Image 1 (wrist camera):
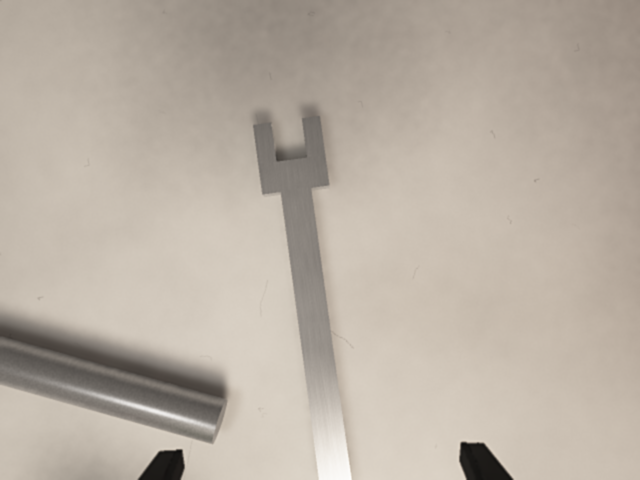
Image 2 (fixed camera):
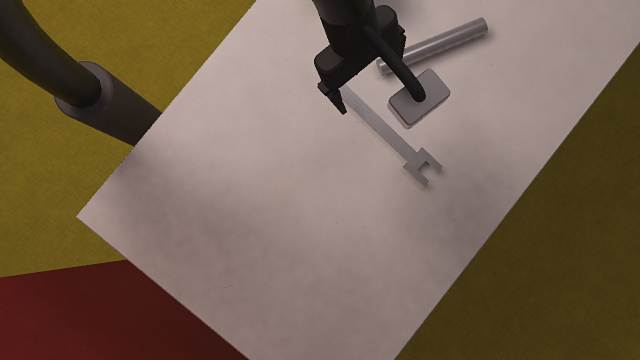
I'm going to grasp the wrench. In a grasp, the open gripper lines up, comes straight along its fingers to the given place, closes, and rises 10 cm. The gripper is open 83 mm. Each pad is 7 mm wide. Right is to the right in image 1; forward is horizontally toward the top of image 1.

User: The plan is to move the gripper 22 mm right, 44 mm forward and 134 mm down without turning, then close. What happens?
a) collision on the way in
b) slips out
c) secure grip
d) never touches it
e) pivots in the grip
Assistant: c
